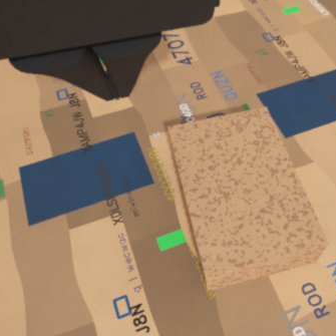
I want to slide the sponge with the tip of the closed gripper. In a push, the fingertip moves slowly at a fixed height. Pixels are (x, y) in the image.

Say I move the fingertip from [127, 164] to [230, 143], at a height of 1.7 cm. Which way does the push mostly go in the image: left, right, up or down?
right

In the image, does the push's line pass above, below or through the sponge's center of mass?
Above it

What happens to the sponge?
It slides, and turns clockwise by about 35° (seen from above).
